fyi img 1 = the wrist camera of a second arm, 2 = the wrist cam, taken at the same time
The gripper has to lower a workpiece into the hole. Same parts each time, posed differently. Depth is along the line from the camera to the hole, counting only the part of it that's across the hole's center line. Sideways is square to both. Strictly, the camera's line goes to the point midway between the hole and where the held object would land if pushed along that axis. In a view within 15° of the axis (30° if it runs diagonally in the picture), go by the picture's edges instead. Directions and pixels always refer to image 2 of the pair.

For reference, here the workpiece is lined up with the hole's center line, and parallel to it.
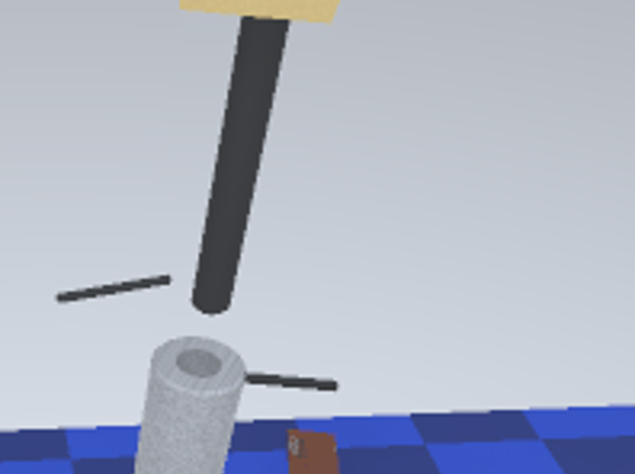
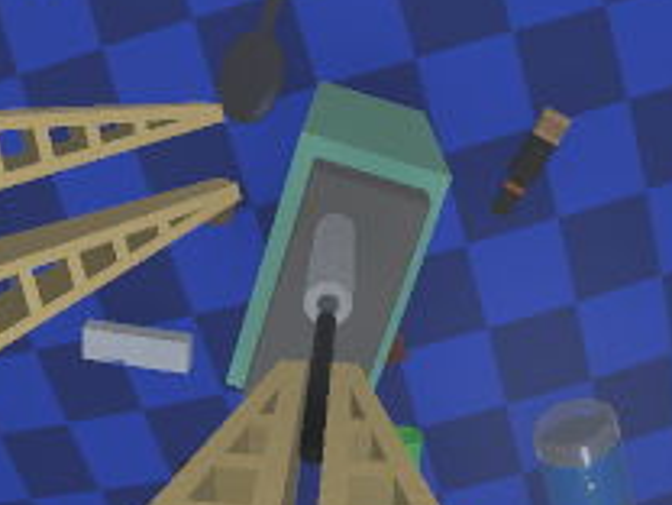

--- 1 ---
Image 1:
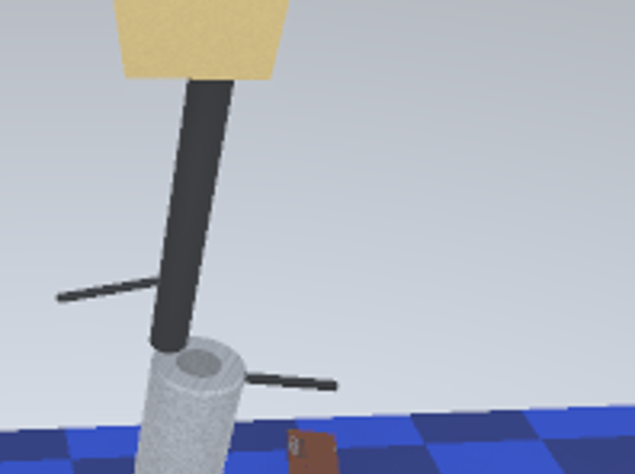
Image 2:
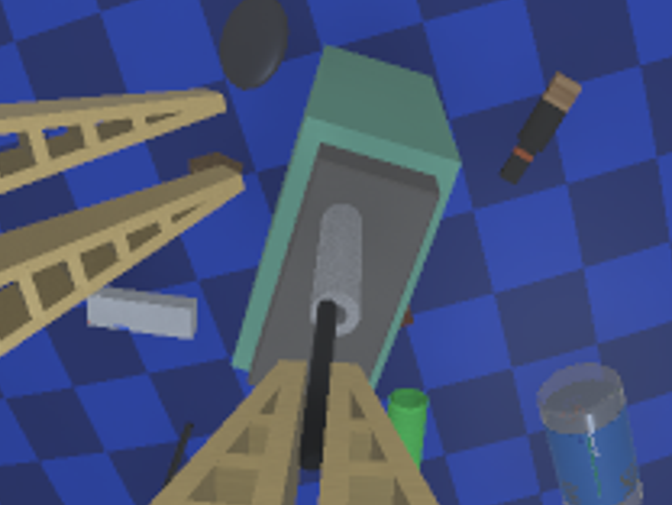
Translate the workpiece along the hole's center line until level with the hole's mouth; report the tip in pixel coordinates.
(328, 299)

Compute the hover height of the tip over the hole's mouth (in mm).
3 mm

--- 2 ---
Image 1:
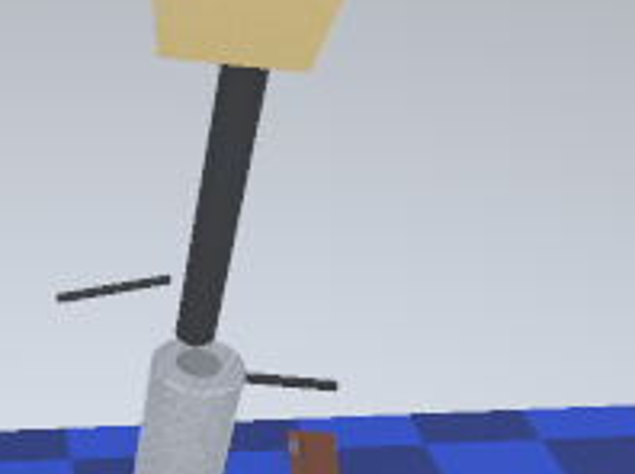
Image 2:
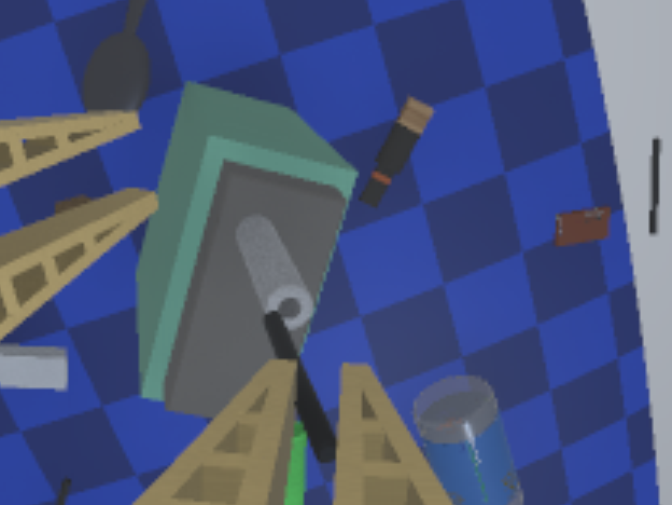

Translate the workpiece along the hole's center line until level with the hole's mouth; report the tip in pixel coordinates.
(266, 305)

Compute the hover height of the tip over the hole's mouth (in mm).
7 mm

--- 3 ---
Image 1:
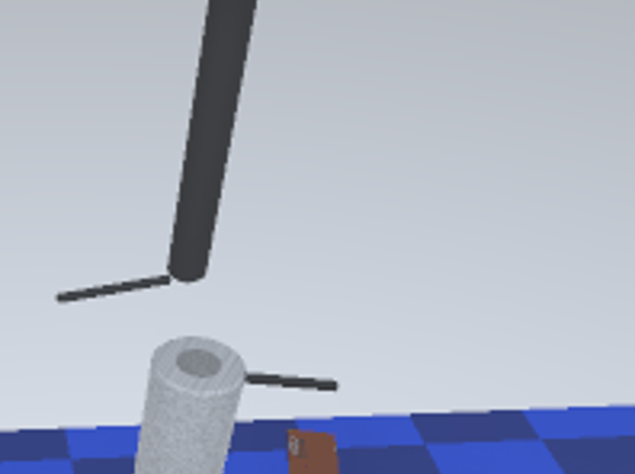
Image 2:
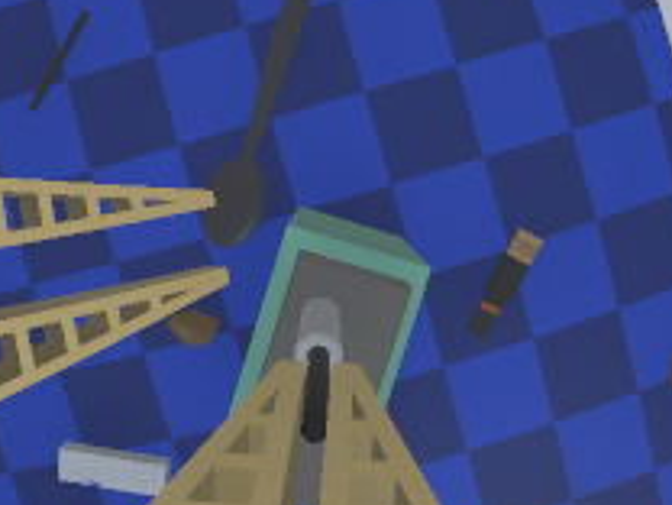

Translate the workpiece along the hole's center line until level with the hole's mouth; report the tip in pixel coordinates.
(319, 343)

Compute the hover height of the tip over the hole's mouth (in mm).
12 mm

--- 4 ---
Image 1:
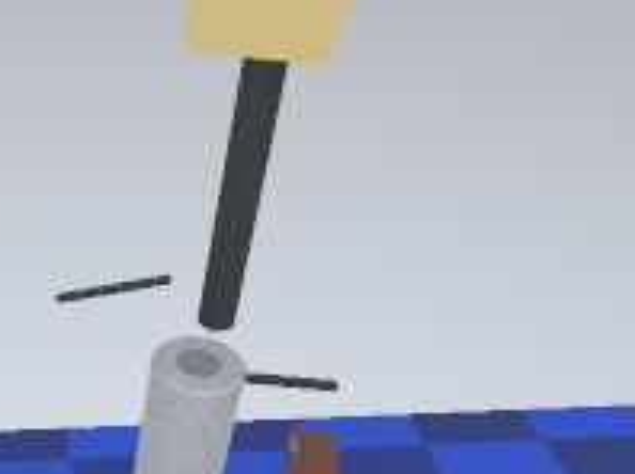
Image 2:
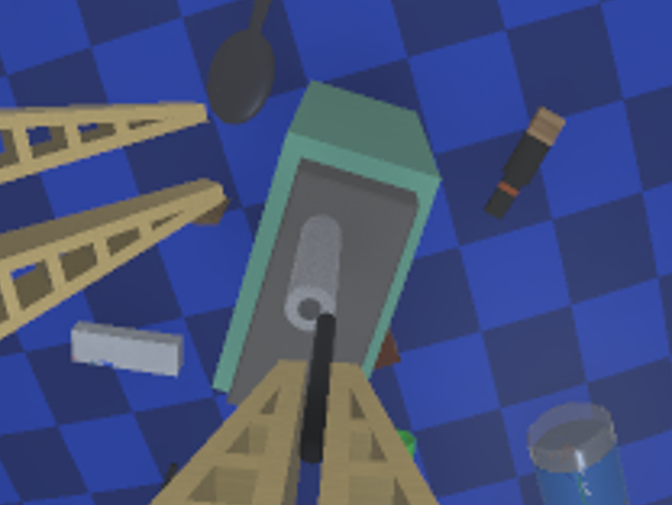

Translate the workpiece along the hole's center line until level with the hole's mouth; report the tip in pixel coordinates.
(327, 314)

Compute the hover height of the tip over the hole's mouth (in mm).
3 mm
